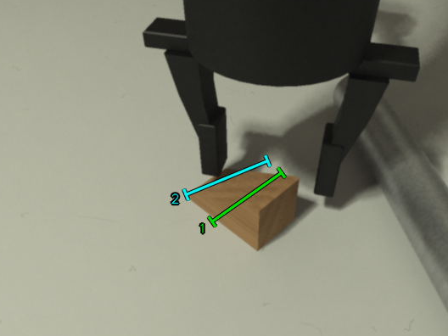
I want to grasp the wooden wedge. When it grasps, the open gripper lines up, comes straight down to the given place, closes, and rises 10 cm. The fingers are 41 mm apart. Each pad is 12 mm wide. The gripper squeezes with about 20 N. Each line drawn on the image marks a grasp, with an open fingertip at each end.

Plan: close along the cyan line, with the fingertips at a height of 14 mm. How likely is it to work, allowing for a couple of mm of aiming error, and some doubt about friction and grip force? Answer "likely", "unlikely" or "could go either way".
unlikely
